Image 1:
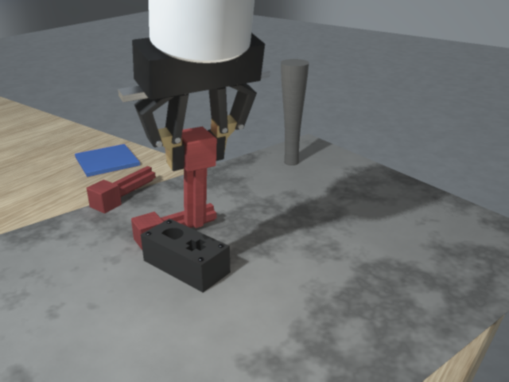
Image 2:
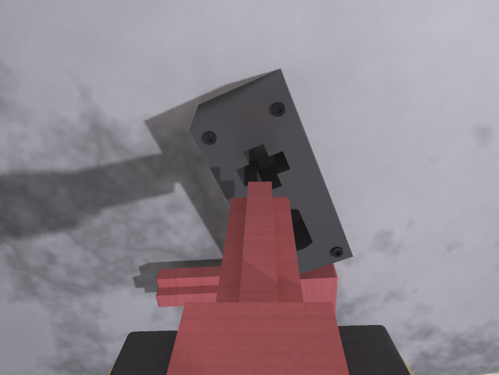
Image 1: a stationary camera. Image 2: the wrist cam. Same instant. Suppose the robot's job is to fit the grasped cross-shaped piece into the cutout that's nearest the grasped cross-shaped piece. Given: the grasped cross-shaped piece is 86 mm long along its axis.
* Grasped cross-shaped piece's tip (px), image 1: (195, 222)
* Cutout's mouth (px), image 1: (195, 245)
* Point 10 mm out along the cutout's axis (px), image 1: (195, 235)
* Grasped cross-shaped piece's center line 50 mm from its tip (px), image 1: (195, 173)
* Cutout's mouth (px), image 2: (263, 169)
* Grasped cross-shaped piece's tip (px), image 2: (260, 206)
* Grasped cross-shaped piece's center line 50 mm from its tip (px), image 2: (259, 315)
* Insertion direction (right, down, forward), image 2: [-0.01, -0.48, 0.88]
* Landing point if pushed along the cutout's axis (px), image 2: (258, 174)
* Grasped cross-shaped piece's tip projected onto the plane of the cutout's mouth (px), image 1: (196, 243)

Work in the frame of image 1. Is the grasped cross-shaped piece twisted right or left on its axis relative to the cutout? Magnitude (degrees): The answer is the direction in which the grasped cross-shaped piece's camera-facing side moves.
Left, 22°

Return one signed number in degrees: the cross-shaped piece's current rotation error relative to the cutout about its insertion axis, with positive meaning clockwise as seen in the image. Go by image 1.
22

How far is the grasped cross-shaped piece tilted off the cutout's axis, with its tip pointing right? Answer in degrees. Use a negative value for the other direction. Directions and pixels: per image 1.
-3

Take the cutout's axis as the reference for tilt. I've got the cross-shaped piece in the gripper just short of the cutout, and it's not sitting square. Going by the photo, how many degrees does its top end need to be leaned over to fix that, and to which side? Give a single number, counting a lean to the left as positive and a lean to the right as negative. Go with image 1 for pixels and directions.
3°

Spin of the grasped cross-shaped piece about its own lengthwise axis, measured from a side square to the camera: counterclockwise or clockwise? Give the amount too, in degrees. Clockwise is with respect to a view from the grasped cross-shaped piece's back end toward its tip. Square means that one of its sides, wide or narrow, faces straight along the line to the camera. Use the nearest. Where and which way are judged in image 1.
Counterclockwise, 24°

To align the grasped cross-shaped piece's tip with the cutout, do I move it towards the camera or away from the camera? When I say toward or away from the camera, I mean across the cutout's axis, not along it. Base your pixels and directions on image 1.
Towards

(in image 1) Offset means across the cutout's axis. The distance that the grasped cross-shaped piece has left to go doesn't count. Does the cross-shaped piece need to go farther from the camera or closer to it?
Closer to the camera, by 3 mm.

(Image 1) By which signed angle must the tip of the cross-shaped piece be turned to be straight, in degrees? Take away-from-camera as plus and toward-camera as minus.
-3°

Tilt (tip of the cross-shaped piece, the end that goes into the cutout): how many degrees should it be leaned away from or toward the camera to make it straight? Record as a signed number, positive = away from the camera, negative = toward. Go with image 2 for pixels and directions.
-4°

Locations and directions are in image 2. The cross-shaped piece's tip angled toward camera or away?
away

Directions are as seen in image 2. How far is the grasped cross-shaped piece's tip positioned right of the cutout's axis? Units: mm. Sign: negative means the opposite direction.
-2
